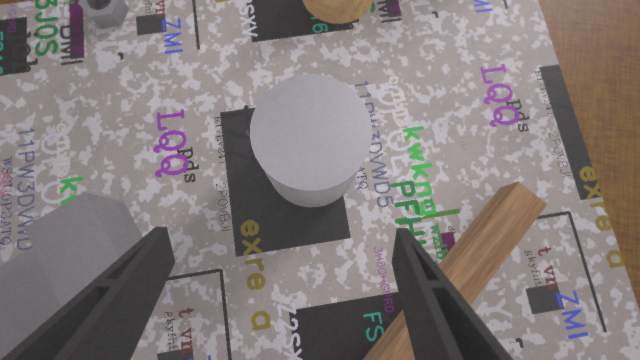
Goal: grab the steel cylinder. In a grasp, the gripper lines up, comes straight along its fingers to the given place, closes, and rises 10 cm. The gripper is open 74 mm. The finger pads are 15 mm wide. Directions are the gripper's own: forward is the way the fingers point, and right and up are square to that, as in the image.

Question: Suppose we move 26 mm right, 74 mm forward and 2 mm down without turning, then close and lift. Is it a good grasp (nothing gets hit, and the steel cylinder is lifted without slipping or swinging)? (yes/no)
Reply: no
